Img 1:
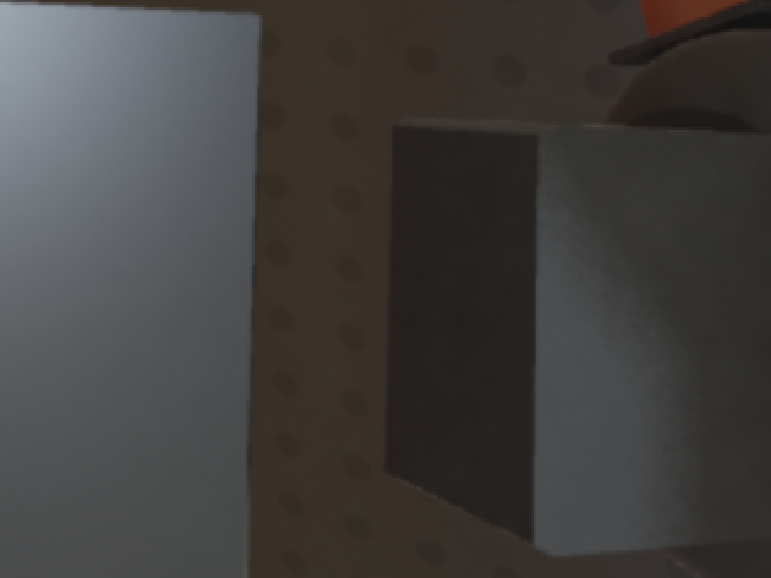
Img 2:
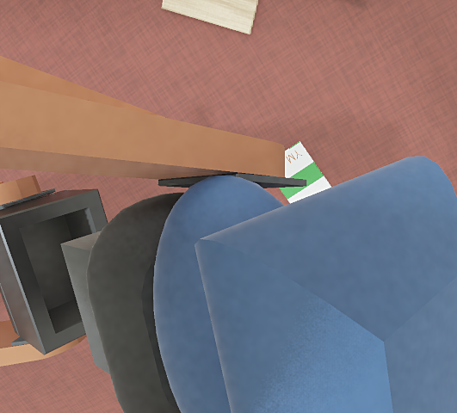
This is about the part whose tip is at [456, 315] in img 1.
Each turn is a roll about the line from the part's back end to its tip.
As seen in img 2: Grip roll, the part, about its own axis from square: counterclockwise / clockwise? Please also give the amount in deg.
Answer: counterclockwise, 16°
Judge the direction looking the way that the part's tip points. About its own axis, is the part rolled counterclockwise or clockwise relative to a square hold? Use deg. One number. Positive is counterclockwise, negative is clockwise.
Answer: 16
